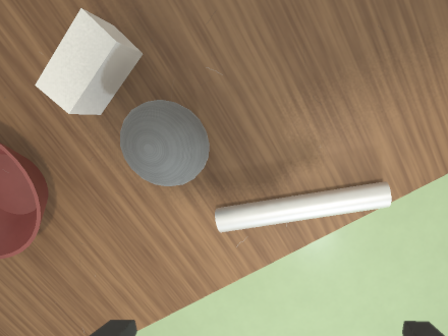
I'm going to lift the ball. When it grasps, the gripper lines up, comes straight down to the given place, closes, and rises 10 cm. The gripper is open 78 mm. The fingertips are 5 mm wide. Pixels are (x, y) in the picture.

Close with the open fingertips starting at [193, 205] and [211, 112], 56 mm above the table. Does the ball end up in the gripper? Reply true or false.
false
